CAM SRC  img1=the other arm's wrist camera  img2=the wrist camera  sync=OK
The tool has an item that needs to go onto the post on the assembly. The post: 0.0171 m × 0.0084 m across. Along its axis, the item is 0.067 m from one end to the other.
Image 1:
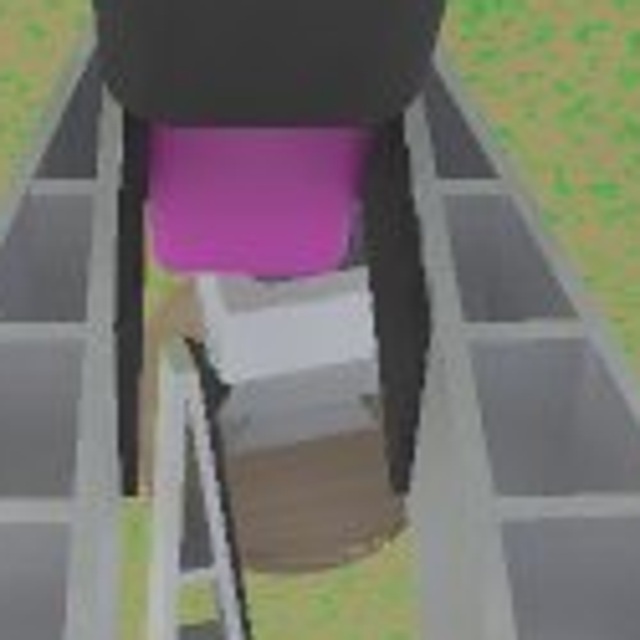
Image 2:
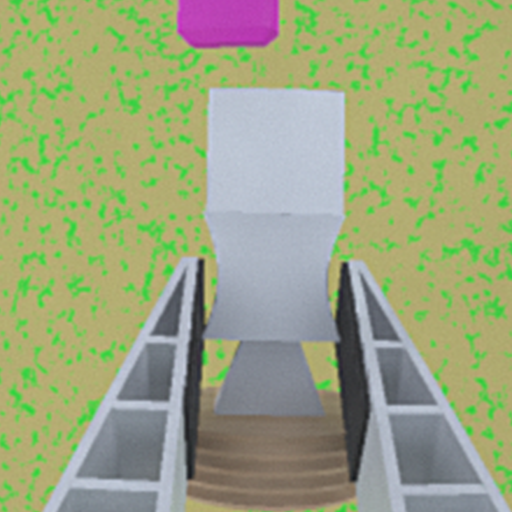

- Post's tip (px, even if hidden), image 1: [247, 237]
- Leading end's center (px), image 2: [275, 95]
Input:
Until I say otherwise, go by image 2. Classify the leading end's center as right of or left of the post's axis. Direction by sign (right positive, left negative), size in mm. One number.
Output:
8.4
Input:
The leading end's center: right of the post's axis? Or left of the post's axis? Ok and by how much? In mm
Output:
Right, 8.4 mm
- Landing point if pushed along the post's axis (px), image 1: [333, 194]
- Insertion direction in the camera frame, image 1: [-0.01, -0.44, -0.90]
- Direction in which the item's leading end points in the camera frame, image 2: [0.02, -1.00, -0.08]
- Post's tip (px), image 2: [227, 44]
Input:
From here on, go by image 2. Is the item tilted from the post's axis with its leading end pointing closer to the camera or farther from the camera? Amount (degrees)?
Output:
0°
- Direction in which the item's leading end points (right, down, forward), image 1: [-0.01, -0.44, -0.90]
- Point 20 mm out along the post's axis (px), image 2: [225, 159]
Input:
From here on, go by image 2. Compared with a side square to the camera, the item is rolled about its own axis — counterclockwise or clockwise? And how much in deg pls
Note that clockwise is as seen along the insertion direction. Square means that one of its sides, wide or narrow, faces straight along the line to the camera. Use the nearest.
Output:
Clockwise, 2°
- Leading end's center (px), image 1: [327, 229]
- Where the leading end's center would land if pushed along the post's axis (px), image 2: [276, 49]
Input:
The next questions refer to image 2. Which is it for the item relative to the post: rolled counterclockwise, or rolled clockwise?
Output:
Clockwise
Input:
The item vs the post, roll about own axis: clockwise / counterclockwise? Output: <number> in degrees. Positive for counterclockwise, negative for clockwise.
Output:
-11
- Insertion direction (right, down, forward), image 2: [0.02, -1.00, -0.08]
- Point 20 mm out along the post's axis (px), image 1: [241, 313]
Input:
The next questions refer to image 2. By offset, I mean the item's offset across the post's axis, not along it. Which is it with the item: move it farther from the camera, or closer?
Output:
Move it closer to the camera, 2.7 mm.
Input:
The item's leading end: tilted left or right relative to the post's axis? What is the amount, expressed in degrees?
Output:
0°
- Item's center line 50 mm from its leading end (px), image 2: [269, 381]
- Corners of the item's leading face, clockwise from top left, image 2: [208, 87], [345, 90], [336, 103], [212, 100]
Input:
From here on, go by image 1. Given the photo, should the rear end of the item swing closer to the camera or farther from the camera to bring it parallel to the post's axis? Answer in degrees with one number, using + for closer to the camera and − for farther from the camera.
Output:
0
